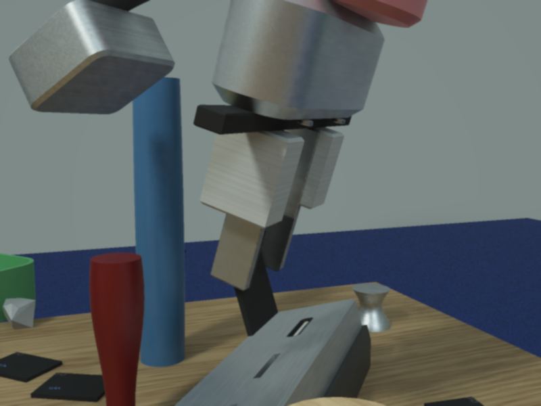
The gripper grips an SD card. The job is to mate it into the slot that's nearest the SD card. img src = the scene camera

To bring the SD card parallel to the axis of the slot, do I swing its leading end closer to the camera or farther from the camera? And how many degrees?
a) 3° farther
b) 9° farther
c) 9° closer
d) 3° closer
d

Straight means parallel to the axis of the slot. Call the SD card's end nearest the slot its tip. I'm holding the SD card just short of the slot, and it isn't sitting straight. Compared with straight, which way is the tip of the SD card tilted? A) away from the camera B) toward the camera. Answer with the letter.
A

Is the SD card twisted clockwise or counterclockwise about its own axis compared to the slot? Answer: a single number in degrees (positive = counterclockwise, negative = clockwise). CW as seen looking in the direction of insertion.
-6

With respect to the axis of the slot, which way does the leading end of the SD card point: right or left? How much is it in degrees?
right, 1°

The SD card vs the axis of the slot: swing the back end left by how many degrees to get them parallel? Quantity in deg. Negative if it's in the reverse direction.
-1

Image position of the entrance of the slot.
(267, 365)

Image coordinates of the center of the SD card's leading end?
(263, 324)

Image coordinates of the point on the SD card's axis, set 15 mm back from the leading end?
(253, 287)

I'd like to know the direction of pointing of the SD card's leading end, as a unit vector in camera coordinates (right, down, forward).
[0.26, 0.96, 0.09]

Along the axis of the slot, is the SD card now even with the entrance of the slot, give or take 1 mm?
no

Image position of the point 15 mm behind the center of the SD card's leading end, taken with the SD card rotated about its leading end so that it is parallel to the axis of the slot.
(253, 286)

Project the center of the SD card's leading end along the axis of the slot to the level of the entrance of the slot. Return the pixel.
(274, 363)
